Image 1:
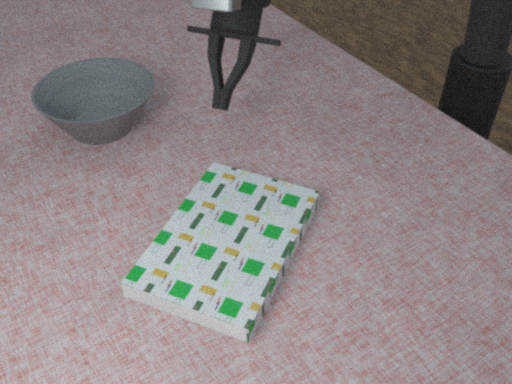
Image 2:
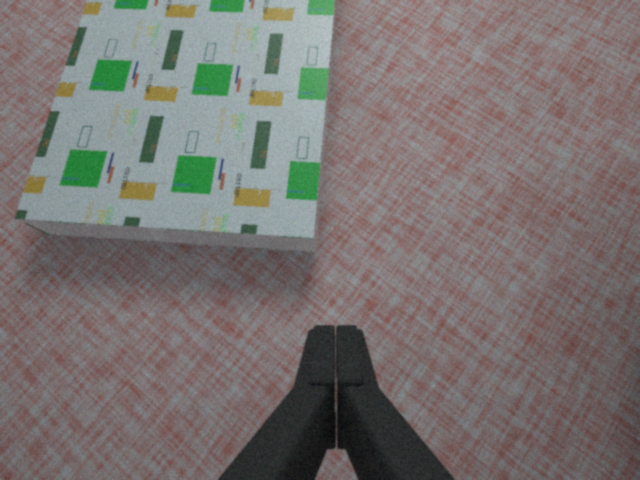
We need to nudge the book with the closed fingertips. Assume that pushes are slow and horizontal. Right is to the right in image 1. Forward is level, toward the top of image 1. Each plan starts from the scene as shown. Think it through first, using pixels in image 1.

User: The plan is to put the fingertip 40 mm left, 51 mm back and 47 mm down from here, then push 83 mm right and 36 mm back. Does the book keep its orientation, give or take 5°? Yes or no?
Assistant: Center of mass: [228, 240]
Path: [185, 167] to [256, 187]
Looking along the push, its line passes 82 mm left of the center of mass.
Pushing on the left turns it clockwise.
Answer: No

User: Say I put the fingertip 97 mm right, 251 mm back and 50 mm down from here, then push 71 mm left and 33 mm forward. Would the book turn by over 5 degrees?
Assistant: Center of mass: [228, 240]
Path: [315, 309] to [238, 281]
Looking along the push, its line passes 45 mm left of the center of mass.
Pushing on the left turns it clockwise.
Answer: Yes

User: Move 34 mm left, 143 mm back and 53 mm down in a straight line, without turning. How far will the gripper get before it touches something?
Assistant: Path of the gripper's tip: [219, 109] to [183, 227]
Height above the table: 62 mm to 9 mm
After 104 mm, a finger hits the book at [196, 183].
Answer: About 104 mm

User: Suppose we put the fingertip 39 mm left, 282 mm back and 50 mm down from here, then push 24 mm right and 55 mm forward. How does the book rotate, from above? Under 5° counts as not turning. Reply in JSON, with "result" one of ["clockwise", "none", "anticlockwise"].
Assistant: Center of mass: [228, 240]
Path: [162, 340] to [194, 289]
Looking along the push, its line passes 2 mm left of the center of mass.
That leaves almost no lever to turn it.
Answer: {"result": "none"}

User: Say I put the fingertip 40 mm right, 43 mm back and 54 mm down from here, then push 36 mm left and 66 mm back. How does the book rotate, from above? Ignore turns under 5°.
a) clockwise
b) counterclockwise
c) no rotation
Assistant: Center of mass: [228, 240]
Path: [254, 167] to [221, 205]
Looking along the push, its line passes 35 mm right of the center of mass.
Pushing on the right turns it counterclockwise.
Answer: b
